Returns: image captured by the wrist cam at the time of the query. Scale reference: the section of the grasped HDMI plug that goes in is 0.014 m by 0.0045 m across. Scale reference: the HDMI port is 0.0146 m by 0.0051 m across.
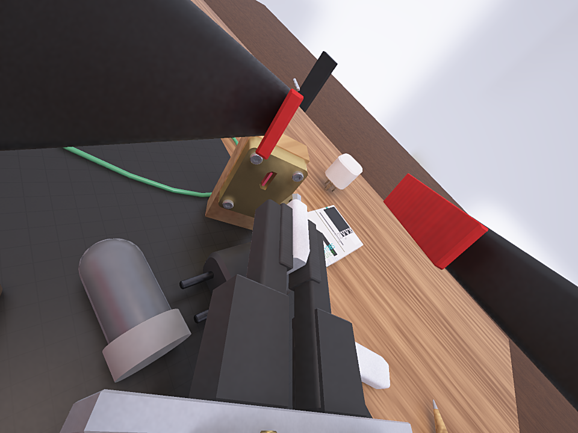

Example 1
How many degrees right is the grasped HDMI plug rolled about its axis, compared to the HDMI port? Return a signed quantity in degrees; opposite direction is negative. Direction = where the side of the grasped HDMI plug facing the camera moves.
11
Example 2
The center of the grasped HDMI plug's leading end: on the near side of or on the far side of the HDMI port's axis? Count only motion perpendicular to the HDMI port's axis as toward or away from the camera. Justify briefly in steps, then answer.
Tip at (289, 200), HDMI port at (267, 180)
Gap along the axis ≈ 12.0 mm
Pushed straight in, it lands at (287, 185)
Its miss has a component of 6.8 px to the far side
Scale that way ≈ 1.27 px/mm
Offset = 6.8 / 1.27 = 5.4 mm
So: Far side
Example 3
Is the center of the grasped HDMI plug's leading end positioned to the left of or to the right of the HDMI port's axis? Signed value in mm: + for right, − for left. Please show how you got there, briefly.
Tip at (289, 200), HDMI port at (267, 180)
Gap along the axis ≈ 12.0 mm
Pushed straight in, it lands at (287, 185)
Its miss has a component of 20.0 px right
Scale that way ≈ 1.7 px/mm
Offset = 20.0 / 1.7 = 11.8 mm
So: 11.8
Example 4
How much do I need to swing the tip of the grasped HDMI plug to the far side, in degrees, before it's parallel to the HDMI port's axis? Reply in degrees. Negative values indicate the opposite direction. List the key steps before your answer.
If it were straight, the grasped HDMI plug would be seen about 46° from end-on
It's seen about 43° from end-on
Its back end leans 46 - 43 = 3° to the near side, so its tip points to the far side
So: -3
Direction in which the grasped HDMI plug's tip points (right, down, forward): [0.00, -0.73, 0.68]
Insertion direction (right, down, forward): [-0.09, -0.77, 0.64]
